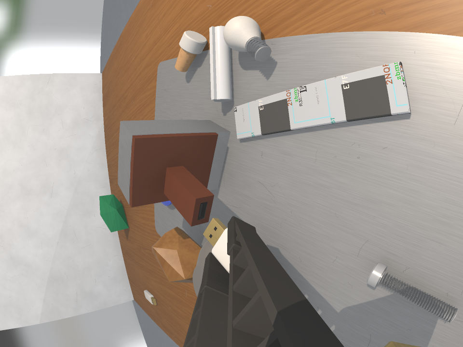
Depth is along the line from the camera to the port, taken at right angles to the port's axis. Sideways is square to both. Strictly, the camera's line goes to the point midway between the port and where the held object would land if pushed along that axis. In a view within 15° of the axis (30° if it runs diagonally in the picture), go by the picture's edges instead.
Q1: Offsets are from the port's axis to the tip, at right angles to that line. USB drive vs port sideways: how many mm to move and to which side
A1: 2.7 mm, right
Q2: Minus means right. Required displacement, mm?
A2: -2.7 mm
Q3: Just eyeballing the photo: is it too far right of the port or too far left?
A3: It's too far left.
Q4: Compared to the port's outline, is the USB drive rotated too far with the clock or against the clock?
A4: with
